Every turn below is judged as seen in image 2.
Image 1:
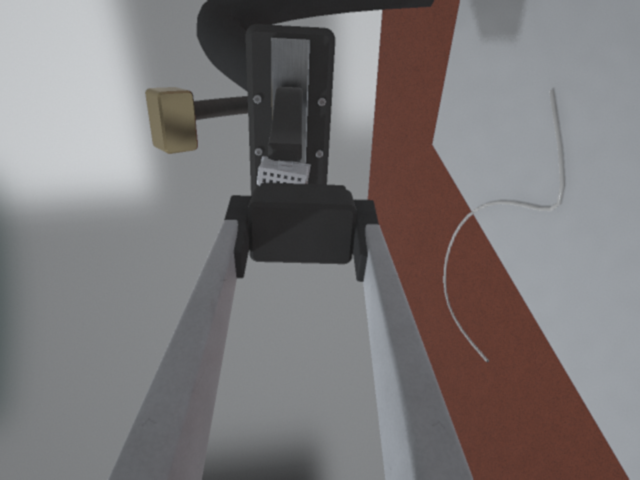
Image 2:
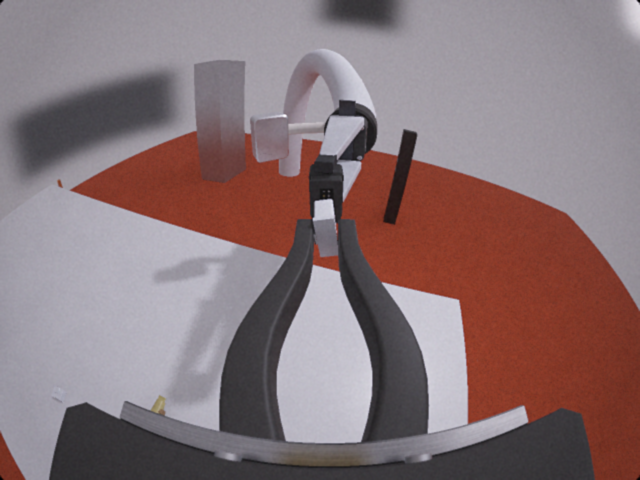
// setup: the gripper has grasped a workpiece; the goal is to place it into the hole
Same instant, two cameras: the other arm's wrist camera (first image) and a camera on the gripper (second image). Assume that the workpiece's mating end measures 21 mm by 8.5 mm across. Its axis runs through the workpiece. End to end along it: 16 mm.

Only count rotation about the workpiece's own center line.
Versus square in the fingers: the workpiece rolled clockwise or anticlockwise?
anticlockwise
